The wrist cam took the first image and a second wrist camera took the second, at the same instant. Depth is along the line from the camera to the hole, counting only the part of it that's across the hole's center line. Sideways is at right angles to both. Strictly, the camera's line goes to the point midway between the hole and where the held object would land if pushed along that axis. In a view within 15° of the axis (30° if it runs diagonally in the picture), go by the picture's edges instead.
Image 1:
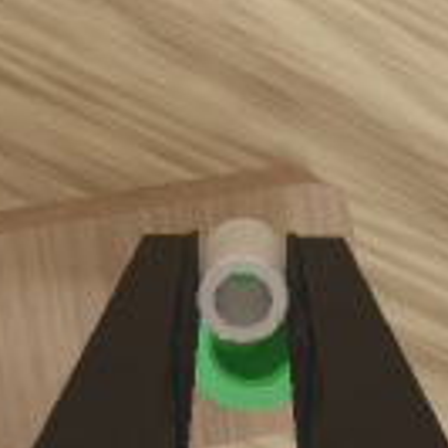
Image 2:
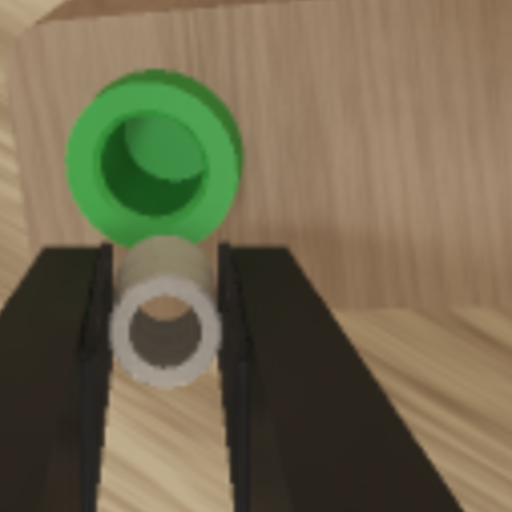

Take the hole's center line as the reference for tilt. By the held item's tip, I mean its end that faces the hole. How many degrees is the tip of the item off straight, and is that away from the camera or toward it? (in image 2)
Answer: 11.2°, away from the camera
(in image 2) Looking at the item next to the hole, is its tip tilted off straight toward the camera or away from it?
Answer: Its tip is tilted off away from the camera.
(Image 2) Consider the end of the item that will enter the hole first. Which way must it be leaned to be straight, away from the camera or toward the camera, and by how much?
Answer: Toward the camera, 11.2°
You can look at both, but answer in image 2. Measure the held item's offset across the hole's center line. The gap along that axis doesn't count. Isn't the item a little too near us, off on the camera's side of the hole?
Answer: No
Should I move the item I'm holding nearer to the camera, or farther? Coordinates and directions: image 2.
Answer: I should move it nearer.
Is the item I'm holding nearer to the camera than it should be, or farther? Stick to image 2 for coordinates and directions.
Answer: It's farther than it should be.
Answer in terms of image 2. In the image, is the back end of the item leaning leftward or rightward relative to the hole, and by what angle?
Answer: Rightward, 7.0°
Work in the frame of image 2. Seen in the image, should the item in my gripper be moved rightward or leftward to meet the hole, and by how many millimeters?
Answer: Leftward, 8.5 mm
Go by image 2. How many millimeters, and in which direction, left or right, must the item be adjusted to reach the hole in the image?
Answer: 8.5 mm, left
